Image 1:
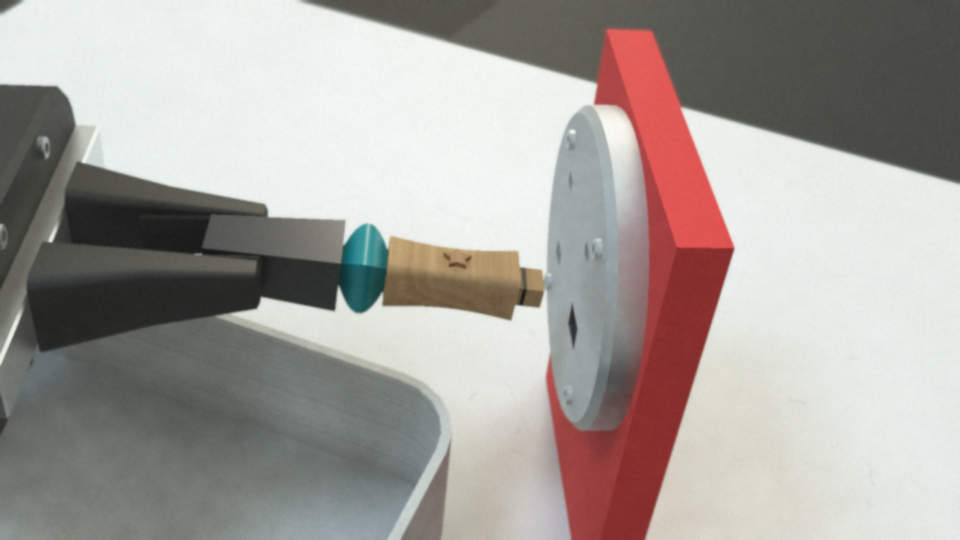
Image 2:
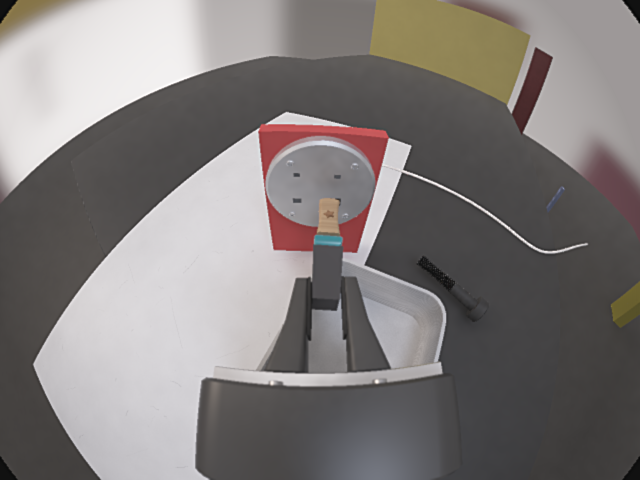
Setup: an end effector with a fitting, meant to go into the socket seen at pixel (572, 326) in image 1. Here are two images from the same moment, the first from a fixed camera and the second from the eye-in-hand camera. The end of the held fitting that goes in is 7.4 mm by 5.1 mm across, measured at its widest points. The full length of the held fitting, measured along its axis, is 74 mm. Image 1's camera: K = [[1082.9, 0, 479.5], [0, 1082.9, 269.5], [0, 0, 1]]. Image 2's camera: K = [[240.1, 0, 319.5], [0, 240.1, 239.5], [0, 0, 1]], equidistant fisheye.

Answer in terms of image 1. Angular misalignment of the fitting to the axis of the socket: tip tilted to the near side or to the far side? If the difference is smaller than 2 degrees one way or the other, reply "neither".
neither

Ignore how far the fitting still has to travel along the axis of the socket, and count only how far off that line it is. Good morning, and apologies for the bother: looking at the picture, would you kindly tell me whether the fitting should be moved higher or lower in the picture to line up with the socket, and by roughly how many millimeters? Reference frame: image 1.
Lower, by 8.3 mm

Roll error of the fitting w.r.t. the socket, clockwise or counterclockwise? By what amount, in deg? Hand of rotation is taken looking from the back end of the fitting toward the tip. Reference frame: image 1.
0 degrees

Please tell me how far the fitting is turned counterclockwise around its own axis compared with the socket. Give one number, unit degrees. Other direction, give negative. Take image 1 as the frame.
0

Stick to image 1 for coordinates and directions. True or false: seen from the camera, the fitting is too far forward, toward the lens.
True

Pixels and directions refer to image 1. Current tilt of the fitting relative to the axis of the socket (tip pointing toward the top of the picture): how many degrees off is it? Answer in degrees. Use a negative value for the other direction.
-6

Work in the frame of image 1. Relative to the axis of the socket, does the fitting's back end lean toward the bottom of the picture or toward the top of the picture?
Up
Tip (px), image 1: (541, 288)
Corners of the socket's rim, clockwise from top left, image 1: (572, 303), (577, 329), (573, 348), (568, 322)
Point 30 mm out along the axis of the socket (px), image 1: (440, 324)
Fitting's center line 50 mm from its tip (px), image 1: (317, 262)
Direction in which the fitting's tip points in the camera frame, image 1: [0.99, 0.12, 0.12]
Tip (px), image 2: (329, 201)
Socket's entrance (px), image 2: (334, 202)
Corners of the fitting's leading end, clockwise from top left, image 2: (323, 197), (335, 198), (334, 204), (323, 203)
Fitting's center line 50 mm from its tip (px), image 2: (326, 262)
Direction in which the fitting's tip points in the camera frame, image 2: [0.05, -0.72, 0.69]
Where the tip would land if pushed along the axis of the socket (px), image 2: (328, 193)
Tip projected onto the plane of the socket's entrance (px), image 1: (574, 289)

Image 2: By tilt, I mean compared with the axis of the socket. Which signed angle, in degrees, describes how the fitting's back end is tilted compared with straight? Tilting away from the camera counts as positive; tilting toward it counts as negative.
-5°
